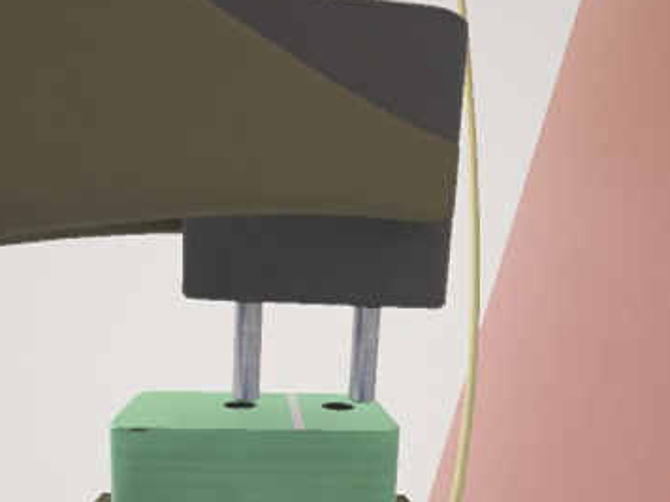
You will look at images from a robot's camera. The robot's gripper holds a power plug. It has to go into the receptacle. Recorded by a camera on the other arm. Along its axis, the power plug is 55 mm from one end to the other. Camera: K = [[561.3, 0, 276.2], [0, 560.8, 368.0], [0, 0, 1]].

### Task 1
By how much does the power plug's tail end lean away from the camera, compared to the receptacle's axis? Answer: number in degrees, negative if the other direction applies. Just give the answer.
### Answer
2

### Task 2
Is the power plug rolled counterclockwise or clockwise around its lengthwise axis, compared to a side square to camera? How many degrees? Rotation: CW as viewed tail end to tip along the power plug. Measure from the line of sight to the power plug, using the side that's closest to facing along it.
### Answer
counterclockwise, 11°

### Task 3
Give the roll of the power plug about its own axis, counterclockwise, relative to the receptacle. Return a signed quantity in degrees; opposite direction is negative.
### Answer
6

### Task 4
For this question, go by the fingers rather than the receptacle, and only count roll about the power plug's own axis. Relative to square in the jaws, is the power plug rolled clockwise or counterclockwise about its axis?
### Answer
clockwise

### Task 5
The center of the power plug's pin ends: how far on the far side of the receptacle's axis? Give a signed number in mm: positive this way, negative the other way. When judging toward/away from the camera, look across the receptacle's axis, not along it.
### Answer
-17.0
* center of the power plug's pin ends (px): (304, 400)
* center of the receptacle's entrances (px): (289, 405)
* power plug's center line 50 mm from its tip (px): (320, 71)
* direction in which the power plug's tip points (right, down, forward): [-0.04, 0.99, 0.15]
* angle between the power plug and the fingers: 90°
